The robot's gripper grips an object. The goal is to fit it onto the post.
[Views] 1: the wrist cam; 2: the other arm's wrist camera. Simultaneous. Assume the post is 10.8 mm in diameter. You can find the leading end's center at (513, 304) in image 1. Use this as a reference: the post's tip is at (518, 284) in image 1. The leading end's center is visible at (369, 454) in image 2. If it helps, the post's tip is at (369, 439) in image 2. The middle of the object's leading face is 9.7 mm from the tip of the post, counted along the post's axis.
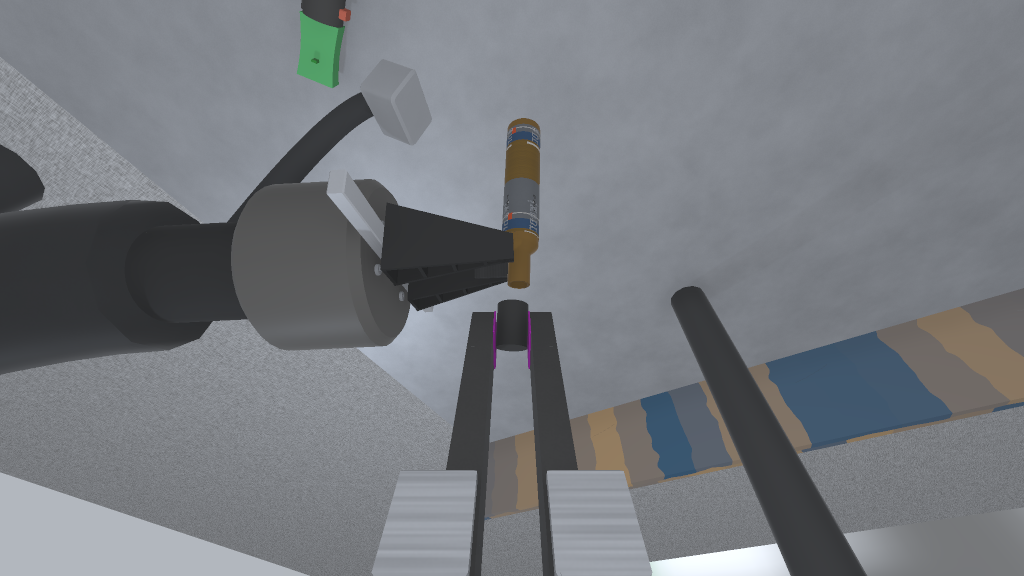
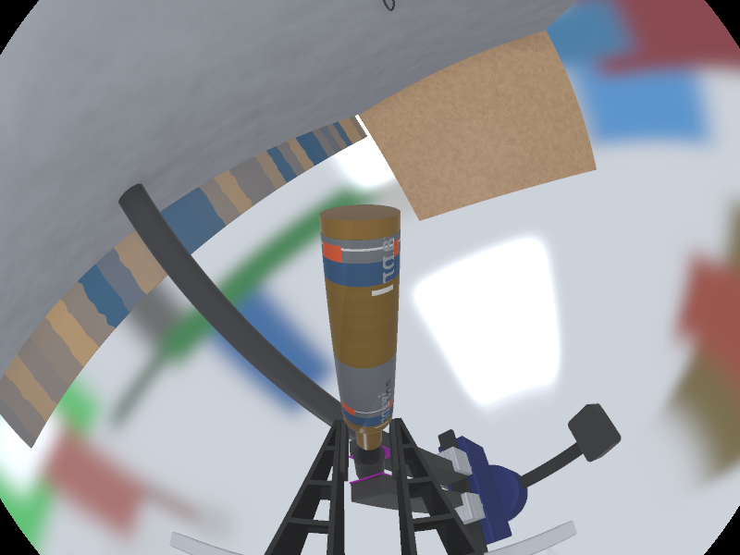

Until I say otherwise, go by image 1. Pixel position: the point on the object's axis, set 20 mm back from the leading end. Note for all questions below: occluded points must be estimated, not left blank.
(511, 346)
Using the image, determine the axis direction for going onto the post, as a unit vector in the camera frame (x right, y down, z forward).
[0.04, -0.93, 0.36]
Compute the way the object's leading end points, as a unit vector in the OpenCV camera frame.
[0.04, -0.93, 0.36]
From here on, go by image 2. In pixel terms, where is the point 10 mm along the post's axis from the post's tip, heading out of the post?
(369, 450)
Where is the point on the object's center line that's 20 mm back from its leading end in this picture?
(370, 470)
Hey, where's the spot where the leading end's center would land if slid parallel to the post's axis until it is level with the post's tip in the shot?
(368, 444)
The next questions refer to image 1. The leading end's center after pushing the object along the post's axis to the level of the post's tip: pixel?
(513, 285)
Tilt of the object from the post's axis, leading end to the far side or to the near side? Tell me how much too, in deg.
0.0 deg
